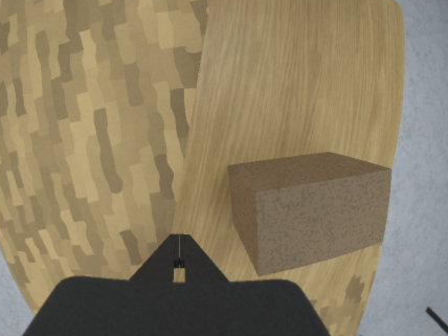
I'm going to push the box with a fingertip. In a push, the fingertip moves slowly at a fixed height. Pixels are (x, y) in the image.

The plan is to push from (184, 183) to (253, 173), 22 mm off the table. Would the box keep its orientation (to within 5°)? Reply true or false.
false
